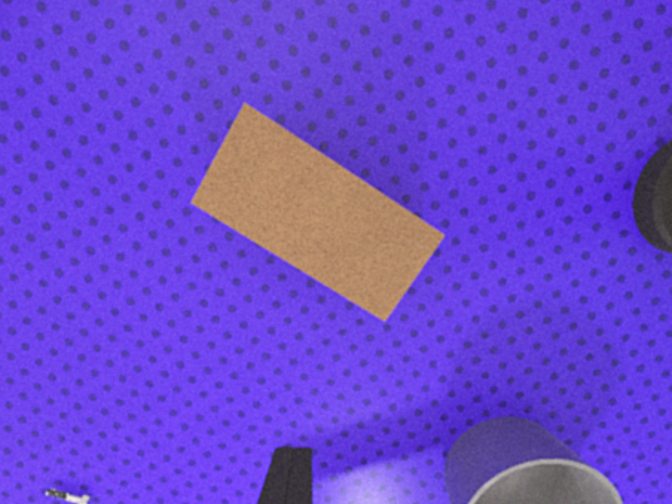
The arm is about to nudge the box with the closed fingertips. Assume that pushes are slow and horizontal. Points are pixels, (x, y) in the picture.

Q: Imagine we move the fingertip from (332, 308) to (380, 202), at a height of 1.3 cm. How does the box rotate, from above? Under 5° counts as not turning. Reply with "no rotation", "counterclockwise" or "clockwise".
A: counterclockwise
